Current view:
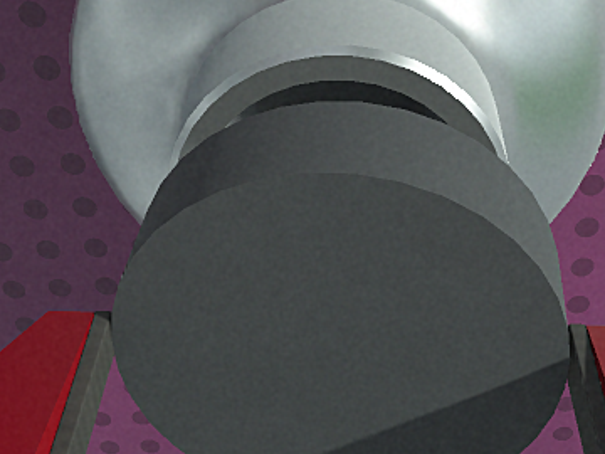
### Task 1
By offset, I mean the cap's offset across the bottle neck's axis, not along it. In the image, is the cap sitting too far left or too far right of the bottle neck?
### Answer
Right
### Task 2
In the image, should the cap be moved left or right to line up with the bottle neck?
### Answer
Left
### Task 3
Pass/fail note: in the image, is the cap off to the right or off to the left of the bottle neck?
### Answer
Off to the right
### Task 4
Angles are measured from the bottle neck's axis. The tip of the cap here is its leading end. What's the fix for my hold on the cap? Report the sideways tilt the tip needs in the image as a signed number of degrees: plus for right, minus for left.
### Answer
-3°
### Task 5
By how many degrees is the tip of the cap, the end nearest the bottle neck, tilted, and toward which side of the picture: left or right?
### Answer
3° to the right
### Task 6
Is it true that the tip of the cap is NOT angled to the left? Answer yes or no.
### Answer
yes
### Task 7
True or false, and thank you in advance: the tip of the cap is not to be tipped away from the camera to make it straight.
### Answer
False
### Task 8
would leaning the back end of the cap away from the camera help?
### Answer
no
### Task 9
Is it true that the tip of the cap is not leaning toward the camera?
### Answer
No
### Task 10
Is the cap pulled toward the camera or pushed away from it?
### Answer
pushed
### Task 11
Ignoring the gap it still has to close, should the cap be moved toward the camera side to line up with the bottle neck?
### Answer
Yes
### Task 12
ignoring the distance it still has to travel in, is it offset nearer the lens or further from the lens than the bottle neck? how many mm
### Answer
further from the lens, 0.7 mm
